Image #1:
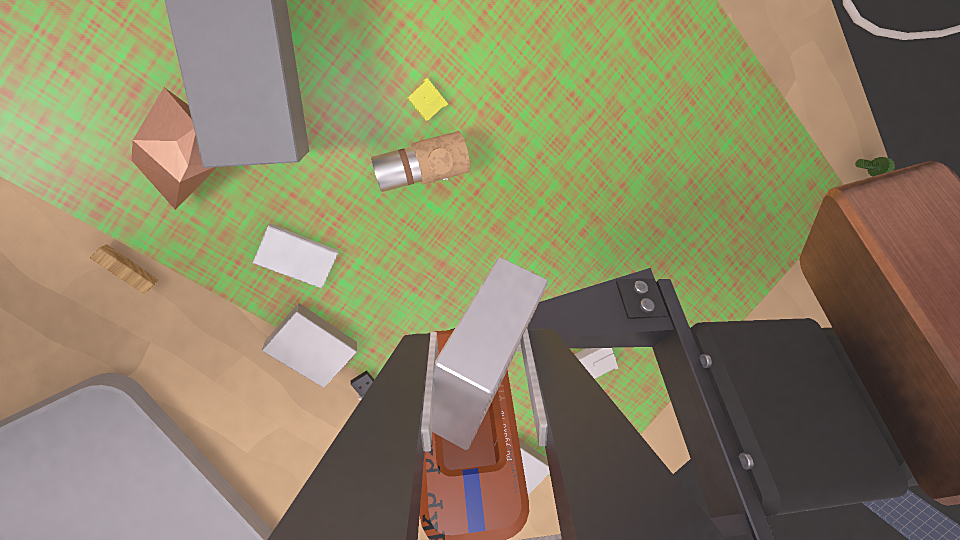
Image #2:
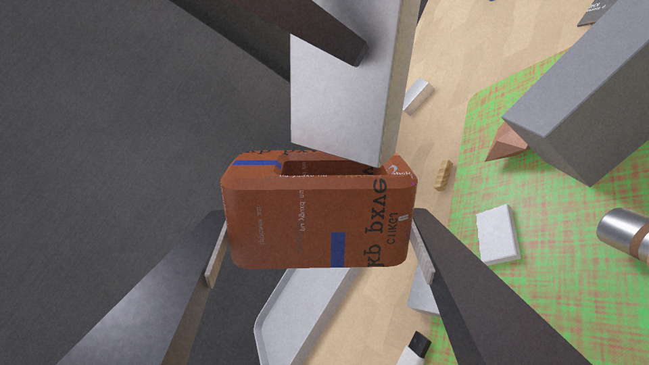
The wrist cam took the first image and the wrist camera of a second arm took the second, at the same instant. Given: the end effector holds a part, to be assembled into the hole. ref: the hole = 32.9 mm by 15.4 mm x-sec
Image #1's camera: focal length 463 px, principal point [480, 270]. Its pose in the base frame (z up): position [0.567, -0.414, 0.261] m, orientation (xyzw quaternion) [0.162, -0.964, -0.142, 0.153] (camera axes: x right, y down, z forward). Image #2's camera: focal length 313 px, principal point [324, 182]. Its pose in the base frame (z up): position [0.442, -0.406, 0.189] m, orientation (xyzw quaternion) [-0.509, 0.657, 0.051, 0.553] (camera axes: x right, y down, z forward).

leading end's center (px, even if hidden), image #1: [471, 391]
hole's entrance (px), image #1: [466, 405]
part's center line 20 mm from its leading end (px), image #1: [481, 361]
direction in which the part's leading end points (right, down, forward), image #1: [-0.14, 0.57, 0.81]
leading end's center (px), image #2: [341, 148]
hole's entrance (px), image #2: [333, 163]
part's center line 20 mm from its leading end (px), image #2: [346, 81]
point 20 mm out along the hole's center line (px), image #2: [335, 98]
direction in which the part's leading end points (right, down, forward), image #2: [-0.04, 0.87, 0.49]
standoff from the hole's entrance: 5 mm
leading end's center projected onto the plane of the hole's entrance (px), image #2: [341, 164]
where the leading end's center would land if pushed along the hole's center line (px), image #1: [470, 396]

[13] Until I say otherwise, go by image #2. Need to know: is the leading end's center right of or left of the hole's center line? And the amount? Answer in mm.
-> 2 mm right

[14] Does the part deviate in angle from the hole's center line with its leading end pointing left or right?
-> left

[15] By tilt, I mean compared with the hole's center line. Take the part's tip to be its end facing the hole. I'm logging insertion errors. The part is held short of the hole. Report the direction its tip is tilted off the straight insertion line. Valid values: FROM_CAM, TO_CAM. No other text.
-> FROM_CAM

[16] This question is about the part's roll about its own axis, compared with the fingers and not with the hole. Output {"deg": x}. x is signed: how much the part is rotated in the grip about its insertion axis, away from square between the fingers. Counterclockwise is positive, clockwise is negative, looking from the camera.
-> {"deg": -29}

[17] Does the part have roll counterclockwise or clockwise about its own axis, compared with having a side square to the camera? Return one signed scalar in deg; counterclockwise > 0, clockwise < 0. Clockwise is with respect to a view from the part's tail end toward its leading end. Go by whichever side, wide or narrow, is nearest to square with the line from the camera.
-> -28

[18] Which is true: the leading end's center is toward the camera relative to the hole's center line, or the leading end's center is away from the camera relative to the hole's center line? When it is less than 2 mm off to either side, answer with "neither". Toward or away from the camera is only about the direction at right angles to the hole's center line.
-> neither

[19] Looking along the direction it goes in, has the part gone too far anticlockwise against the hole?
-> No

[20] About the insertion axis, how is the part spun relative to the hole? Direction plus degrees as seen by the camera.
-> CW 34°

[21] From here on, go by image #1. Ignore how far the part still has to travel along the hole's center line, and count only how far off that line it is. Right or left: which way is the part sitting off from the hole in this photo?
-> right

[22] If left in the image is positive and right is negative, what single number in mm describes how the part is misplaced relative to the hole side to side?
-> -1 mm

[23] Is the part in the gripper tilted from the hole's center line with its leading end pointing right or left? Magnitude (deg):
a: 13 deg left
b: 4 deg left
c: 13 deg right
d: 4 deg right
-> b

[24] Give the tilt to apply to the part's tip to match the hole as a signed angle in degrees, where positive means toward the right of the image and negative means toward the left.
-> +4°

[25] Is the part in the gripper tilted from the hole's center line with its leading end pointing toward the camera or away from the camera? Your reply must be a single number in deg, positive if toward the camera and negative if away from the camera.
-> 3

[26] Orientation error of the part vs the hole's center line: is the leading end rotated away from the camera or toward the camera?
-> toward
